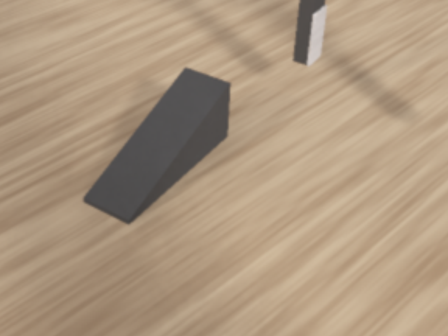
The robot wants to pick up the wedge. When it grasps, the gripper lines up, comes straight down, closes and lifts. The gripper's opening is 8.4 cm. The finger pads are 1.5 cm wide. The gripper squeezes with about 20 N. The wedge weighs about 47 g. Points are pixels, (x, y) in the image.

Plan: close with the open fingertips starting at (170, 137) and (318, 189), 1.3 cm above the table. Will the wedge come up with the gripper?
No.
